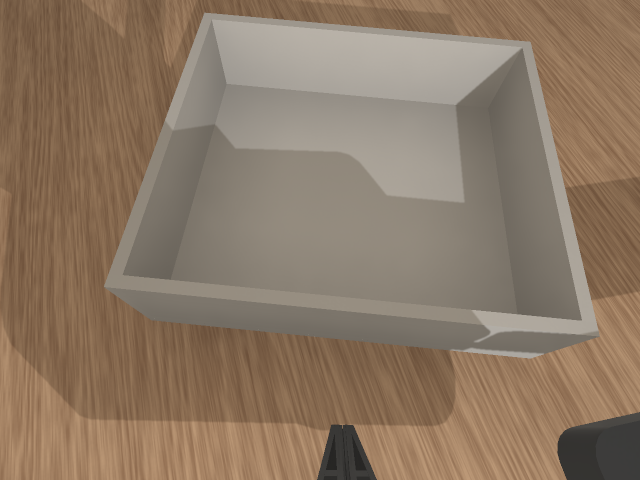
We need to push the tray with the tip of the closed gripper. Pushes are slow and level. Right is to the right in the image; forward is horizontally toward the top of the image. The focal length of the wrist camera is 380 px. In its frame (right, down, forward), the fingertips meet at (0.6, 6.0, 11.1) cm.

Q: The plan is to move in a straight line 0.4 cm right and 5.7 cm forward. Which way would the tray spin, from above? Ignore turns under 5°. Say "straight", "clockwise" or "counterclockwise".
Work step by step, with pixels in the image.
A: The push goes from (340, 446) to (347, 266).
In the image, it goes mostly up.
The center of mass is at (352, 180).
The push's line passes through the center of mass.
Pushing up, through the center of mass, slides it with almost no turn.
Answer: straight
